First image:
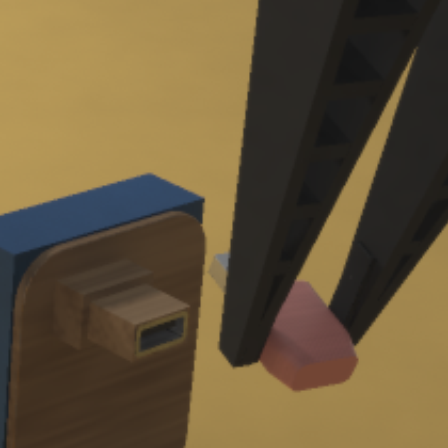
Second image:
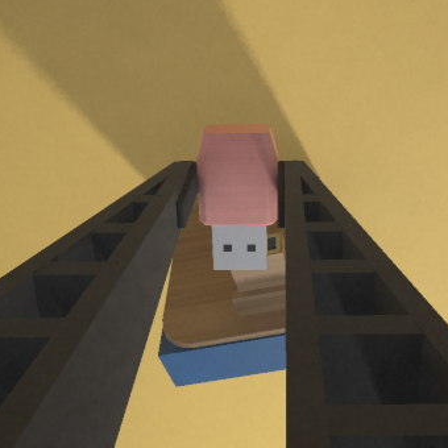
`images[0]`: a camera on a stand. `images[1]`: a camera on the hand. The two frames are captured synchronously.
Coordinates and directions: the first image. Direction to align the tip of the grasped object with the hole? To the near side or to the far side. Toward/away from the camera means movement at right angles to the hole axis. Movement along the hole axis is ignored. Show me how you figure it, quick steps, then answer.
The first image: leading end at (236, 259), hole at (161, 333)
The second image: leading end at (240, 265), hole at (255, 246)
Let g be the gap along the axis, d the offset away from the first image's camera, and s the offset downward in the first image
s ≈ -19.5 mm
In the first image it looks 6.2 mm out along the axis: 0.78 g + 0.62 d + 0.02 s = 6.2
In the second image it looks -4.4 mm across the axis (right is positive): -0.7 d + 0.71 s = -4.4
Solving: g = 19.2 mm, d = -13.5 mm
=> Far side
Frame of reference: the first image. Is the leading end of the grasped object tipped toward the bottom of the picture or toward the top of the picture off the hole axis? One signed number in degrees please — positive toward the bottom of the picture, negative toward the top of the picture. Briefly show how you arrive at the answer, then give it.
Leading end at (236, 259)
30 mm back along its center line: (317, 364)
If it were straight, that would be at (354, 314)
The difference has a component of 60.5 px toward the bottom of the picture
At about 5.48 px/mm, that's 60.5 / 5.48 = 11.0 mm
Its tail end leans asin(11.0 / 30) = 22° that way, so its leading end points toward the top of the picture
=> -22
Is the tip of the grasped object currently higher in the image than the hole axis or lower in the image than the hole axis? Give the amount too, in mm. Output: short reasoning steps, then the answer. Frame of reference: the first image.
Leading end at (236, 259), hole at (161, 333)
Gap along the axis ≈ 19.0 mm
Pushed straight in, it lands at (166, 225)
Its miss has a component of 99.0 px toward the top of the picture
Scale that way ≈ 5.08 px/mm
Offset = 99.0 / 5.08 = 19.5 mm
=> Higher, 19.5 mm
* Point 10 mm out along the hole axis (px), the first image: (197, 352)
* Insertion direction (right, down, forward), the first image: [-0.70, -0.41, 0.58]
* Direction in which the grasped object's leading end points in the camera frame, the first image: [-0.48, -0.70, 0.52]
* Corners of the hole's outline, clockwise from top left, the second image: (234, 244), (276, 236), (276, 249), (233, 256)
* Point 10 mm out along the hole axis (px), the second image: (246, 221)
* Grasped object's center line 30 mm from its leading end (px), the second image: (237, 140)
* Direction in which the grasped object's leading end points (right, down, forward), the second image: [0.00, 0.96, 0.29]
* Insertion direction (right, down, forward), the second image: [0.20, 0.80, 0.57]
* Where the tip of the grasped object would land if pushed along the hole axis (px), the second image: (259, 316)
